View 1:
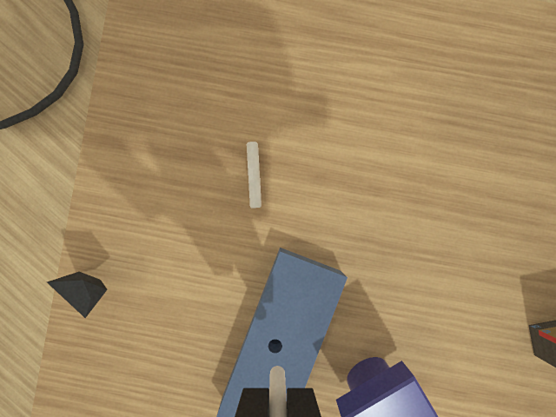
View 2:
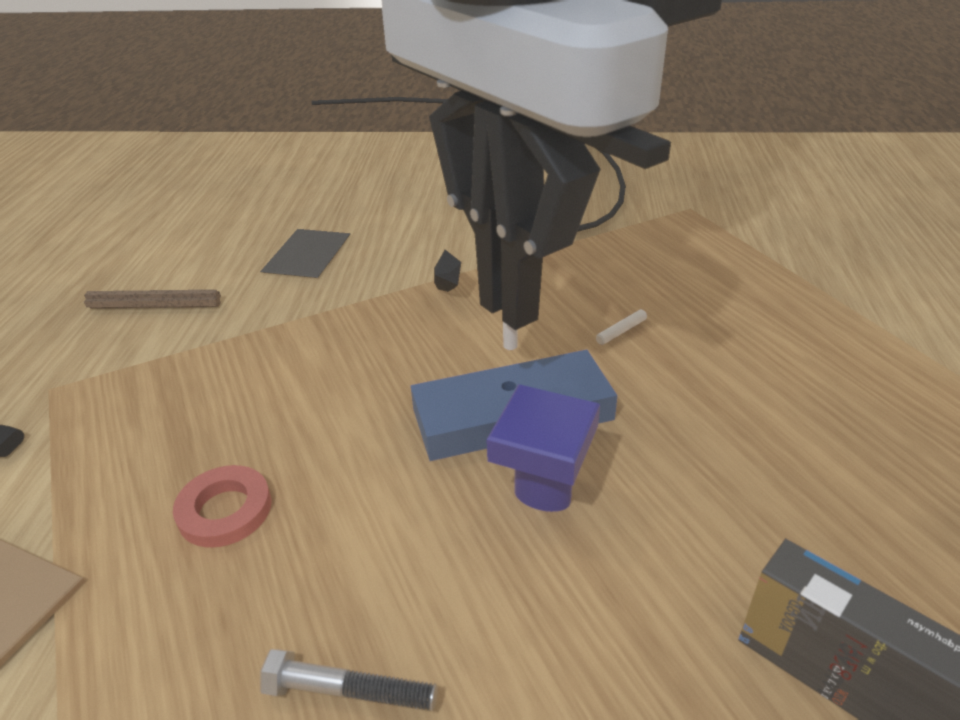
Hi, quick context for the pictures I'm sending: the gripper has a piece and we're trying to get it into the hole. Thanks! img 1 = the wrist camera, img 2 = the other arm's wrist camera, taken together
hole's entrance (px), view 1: [275, 346]
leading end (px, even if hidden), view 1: [277, 372]
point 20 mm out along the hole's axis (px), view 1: [274, 370]
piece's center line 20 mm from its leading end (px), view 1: [277, 408]
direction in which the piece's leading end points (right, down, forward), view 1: [-0.01, -0.02, 1.00]
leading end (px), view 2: [510, 346]
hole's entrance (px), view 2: [508, 386]
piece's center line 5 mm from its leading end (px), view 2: [510, 337]
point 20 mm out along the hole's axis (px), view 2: [508, 349]
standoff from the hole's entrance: 22 mm
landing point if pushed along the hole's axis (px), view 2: [510, 387]
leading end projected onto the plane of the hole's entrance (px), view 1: [277, 345]
